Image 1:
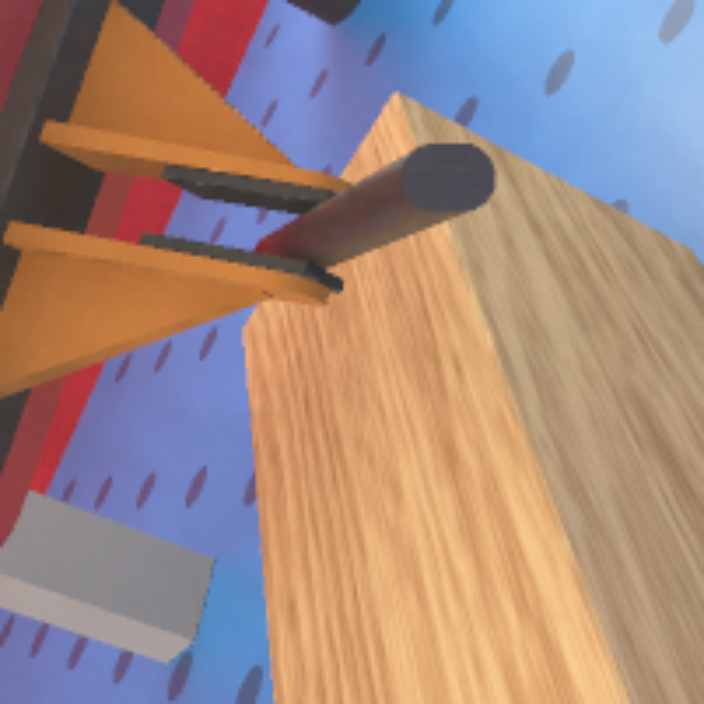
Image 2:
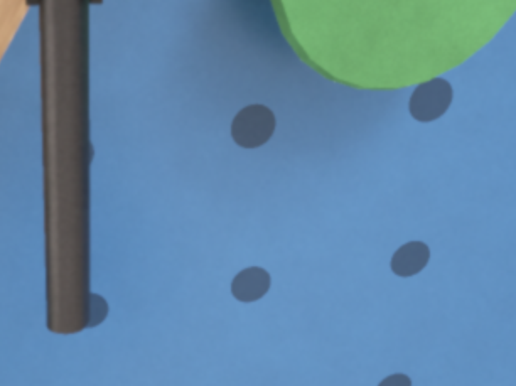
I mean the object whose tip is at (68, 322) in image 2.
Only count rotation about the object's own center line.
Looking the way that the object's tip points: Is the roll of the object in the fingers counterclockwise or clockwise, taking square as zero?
clockwise
